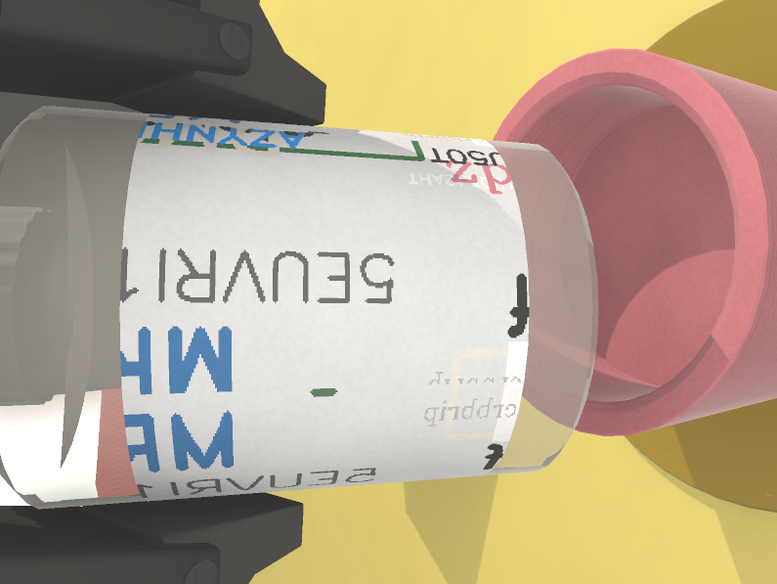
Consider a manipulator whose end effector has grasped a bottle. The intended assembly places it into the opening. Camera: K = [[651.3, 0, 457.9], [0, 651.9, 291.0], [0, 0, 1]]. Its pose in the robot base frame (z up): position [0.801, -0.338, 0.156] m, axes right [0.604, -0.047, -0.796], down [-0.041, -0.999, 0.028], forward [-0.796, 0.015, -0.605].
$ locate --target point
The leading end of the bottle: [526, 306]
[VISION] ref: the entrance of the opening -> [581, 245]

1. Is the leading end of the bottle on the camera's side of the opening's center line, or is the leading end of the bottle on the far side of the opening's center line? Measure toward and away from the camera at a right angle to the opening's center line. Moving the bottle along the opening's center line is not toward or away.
Far side
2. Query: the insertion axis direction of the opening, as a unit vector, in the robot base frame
[0.00, 0.00, -1.00]
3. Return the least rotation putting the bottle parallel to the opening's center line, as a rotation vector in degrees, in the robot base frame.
[3, 21, 0]
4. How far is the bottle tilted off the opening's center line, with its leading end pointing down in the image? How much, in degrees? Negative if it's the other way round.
2
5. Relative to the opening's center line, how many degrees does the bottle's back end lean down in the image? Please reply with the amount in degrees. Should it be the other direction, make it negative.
-2
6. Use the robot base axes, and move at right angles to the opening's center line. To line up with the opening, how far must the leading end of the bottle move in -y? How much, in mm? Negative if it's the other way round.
-11.0
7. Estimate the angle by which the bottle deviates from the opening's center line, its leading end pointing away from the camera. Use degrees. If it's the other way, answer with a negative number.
-21
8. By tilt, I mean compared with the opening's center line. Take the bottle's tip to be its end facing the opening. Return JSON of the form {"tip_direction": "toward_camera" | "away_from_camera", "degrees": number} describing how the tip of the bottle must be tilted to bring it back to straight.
{"tip_direction": "away_from_camera", "degrees": 21}
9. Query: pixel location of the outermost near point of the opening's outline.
[727, 236]
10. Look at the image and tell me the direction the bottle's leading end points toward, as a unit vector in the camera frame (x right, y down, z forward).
[0.96, 0.01, 0.28]
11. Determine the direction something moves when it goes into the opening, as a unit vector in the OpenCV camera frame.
[0.80, -0.03, 0.61]
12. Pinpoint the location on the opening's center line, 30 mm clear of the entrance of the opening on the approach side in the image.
[455, 243]
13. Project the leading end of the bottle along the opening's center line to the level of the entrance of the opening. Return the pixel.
[570, 304]
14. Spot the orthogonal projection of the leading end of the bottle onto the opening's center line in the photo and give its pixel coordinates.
[536, 244]
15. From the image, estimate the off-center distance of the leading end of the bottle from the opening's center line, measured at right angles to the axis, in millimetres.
11.5 mm
